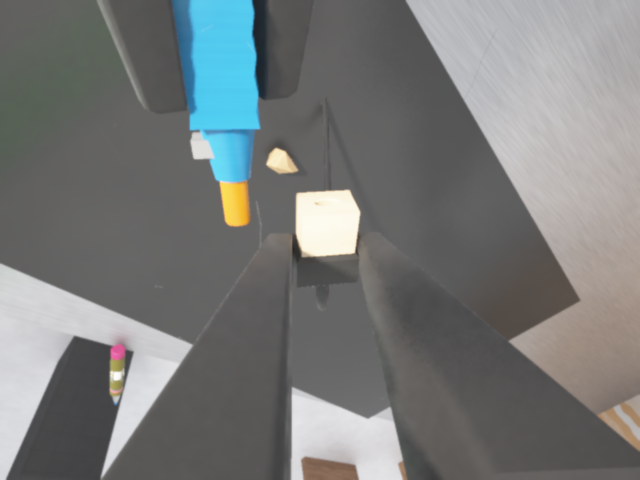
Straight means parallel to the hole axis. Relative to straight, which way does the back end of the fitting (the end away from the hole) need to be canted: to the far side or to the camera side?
Far side

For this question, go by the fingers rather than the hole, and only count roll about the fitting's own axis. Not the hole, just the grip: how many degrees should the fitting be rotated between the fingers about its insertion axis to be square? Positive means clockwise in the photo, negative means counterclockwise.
-22°

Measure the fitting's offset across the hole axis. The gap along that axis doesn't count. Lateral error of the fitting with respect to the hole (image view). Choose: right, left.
Left

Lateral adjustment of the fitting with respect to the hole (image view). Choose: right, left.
Right

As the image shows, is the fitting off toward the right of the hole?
No

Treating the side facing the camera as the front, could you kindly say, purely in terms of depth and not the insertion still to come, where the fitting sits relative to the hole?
In front of it

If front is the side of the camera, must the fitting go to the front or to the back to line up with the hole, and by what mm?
To the back, 9.6 mm.
